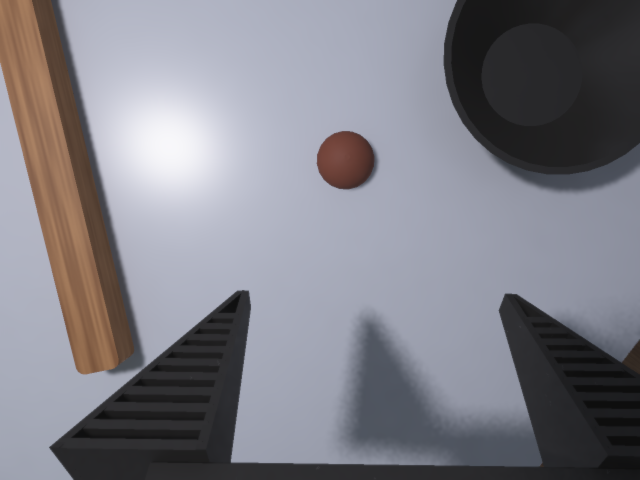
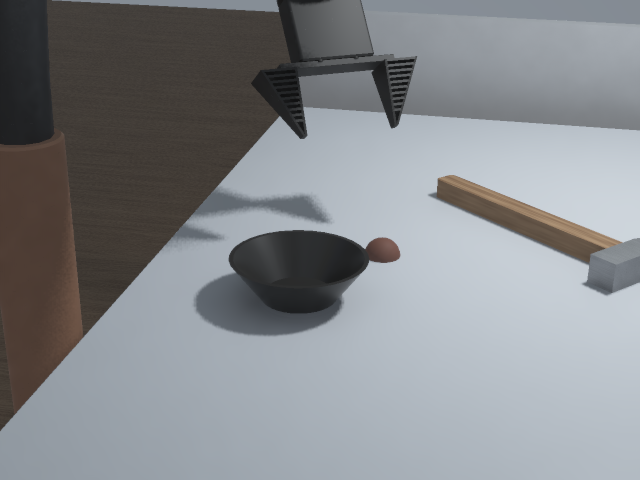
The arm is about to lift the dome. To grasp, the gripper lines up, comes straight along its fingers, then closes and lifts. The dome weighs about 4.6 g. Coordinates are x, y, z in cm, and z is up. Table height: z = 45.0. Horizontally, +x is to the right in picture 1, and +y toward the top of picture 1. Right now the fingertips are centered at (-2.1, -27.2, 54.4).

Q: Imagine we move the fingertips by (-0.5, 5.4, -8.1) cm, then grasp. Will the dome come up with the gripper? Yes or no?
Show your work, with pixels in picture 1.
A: Open fingertips: (265, 162) and (429, 163)
Their height above the table: 1.3 cm
Way in: clear.
The fingers overlap it by 0.3 cm from their tips.
They meet a corner or a slope.
That's too steep for friction to hold.
Answer: No

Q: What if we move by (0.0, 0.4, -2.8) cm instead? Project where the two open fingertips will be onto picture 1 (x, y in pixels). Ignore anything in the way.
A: (261, 274) and (472, 277)

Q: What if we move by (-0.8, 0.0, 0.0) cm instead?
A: (227, 298) and (478, 302)

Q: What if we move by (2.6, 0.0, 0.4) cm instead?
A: (329, 301) and (588, 304)

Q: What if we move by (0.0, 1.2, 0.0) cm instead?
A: (249, 263) and (502, 266)
